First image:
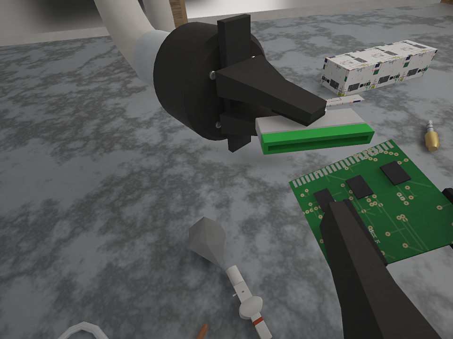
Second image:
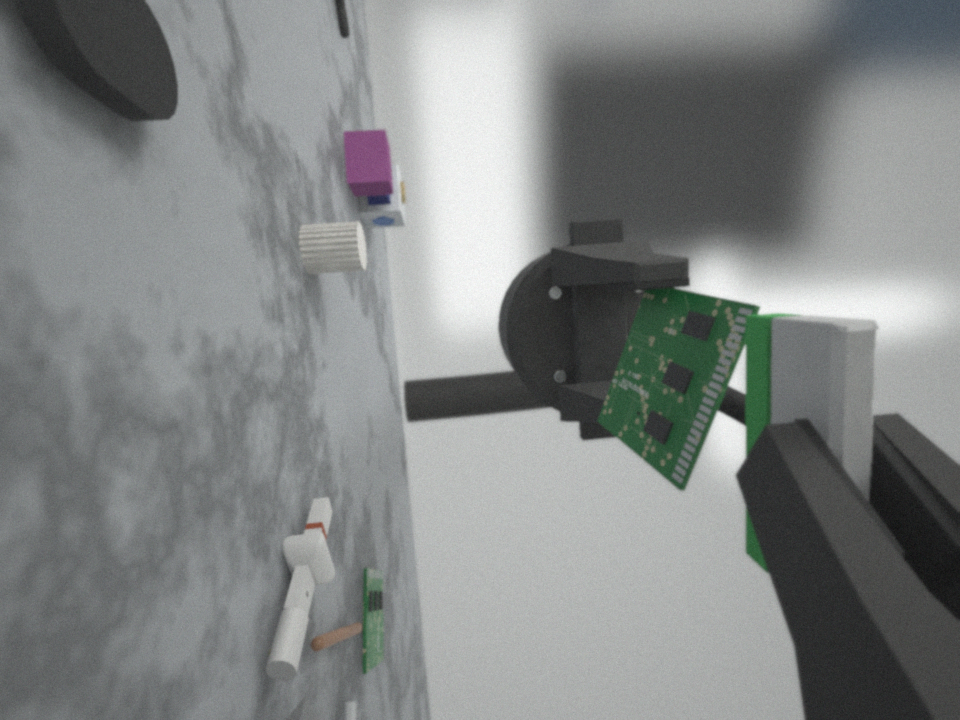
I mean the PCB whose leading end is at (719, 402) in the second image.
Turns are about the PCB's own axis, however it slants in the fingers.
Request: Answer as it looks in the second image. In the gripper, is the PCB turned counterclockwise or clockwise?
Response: clockwise

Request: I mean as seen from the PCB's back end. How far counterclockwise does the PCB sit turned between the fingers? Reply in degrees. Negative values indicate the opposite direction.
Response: 20

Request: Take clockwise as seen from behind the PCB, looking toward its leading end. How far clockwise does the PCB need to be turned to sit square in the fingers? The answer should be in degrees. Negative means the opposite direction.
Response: 20

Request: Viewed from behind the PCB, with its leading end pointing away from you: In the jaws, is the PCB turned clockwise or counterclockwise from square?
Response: counterclockwise

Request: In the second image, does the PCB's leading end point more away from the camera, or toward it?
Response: toward
